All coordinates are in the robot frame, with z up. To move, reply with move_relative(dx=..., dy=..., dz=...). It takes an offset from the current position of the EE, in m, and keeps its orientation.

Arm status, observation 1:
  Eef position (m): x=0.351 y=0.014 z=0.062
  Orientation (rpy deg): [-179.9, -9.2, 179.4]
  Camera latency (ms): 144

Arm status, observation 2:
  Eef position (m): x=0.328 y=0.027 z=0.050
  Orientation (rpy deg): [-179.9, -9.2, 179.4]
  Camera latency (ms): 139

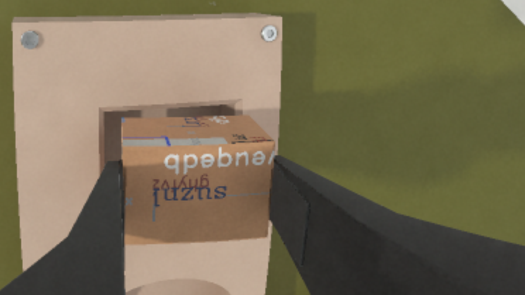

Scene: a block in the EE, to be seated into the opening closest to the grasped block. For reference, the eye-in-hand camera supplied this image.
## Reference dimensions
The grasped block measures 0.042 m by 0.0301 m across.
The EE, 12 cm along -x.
move_relative(dx=-0.120, dy=0.000, dz=0.000)
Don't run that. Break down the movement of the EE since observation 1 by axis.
x=-0.023 y=0.013 z=-0.012
